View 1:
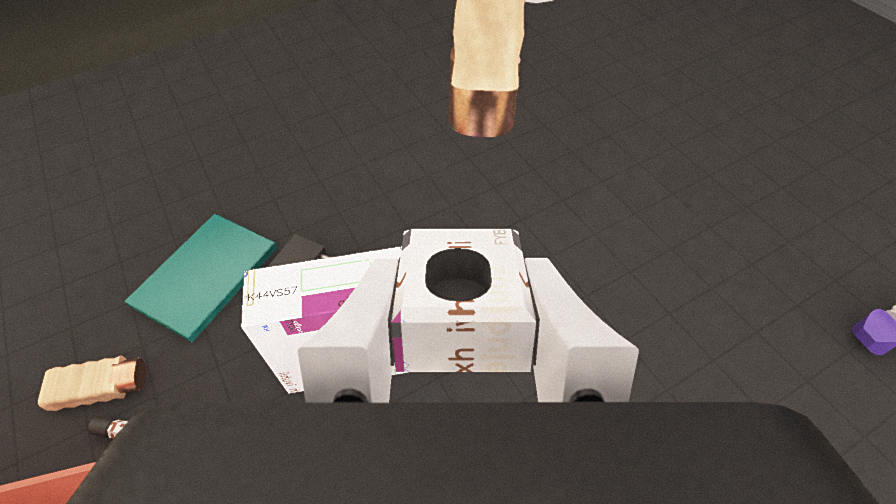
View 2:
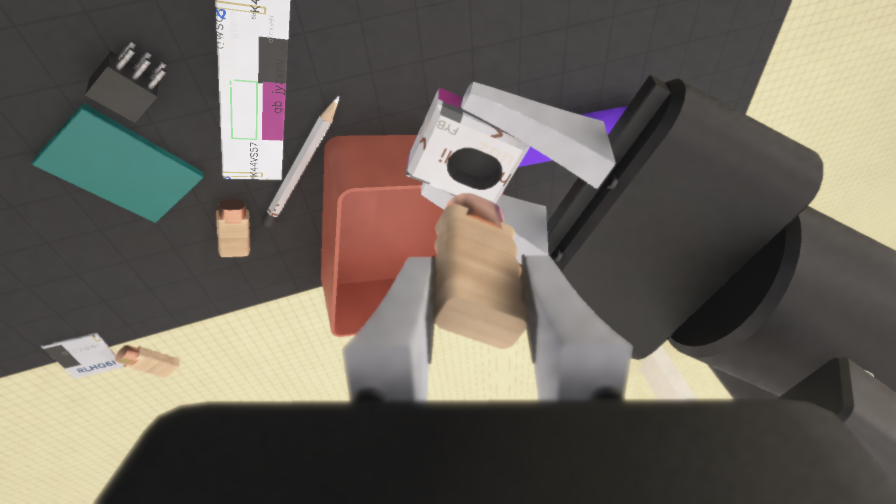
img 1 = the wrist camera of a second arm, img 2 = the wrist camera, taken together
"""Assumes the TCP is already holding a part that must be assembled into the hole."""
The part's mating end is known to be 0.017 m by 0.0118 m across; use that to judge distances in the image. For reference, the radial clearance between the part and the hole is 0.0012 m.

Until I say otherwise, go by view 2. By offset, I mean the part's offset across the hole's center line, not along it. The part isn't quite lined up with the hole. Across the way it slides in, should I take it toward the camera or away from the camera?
away
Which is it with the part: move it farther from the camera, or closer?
Move it farther from the camera, 4.8 mm.
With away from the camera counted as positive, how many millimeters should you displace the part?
4.8 mm
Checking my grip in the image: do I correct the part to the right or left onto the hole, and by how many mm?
Right, 0.7 mm
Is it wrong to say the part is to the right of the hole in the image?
Yes
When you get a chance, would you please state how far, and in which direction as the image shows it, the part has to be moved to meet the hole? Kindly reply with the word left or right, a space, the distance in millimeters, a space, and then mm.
right 0.7 mm
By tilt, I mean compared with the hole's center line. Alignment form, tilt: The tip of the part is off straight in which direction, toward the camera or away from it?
The tip is off straight by 2° away from the camera.
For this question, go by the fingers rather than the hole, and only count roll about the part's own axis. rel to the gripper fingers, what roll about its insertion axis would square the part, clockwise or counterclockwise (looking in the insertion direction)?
counterclockwise
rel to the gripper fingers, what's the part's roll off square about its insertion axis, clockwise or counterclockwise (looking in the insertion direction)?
clockwise
